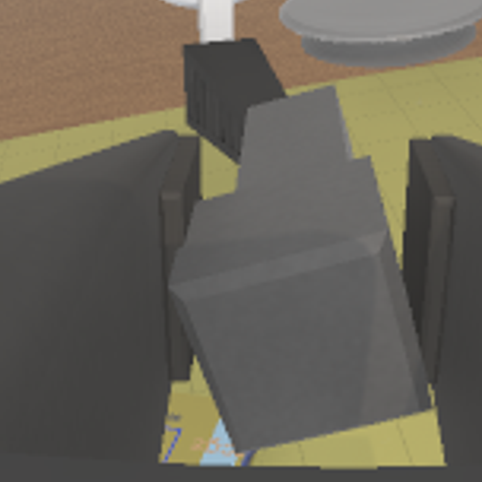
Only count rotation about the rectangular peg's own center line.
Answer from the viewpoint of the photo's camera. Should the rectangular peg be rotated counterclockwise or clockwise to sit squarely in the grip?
Clockwise
